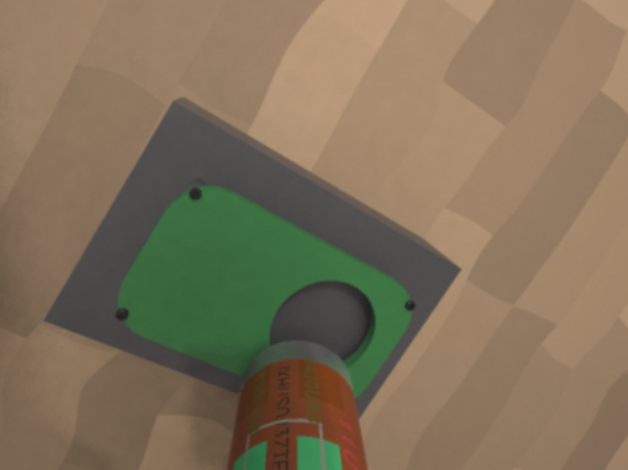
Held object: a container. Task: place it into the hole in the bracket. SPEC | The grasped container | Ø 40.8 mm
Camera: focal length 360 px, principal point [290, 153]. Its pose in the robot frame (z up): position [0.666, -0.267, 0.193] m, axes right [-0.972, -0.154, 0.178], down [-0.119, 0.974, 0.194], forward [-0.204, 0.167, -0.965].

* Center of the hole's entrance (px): [323, 330]
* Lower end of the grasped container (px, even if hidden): [296, 383]
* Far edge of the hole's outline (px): [336, 373]
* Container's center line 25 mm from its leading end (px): [297, 451]
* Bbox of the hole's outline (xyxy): [269, 280, 375, 377]
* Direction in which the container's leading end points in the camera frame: [0.01, -0.21, 0.98]
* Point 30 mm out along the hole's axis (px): [349, 395]
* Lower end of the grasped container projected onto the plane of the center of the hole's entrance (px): [293, 371]
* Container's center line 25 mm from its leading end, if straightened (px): [312, 449]
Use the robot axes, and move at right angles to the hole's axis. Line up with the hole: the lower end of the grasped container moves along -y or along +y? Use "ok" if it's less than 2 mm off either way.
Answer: -y
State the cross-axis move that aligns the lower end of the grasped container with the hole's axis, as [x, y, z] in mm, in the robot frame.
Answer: [-9.1, -18.3, 0.0]
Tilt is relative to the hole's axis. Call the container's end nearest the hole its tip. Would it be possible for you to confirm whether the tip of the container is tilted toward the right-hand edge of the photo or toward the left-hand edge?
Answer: It is tilted toward the right-hand edge.
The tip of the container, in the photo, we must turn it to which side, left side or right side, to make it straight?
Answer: left
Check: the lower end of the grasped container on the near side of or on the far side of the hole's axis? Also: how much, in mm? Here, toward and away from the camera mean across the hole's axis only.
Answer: Far side, 12.9 mm
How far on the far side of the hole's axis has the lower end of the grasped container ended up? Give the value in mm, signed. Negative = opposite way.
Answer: 12.9
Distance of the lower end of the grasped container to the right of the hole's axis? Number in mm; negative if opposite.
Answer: -15.8
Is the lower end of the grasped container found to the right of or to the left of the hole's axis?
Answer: Left
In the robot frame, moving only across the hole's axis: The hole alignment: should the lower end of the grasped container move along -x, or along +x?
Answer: -x
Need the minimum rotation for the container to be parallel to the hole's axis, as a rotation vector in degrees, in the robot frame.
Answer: [2, -11, 0]
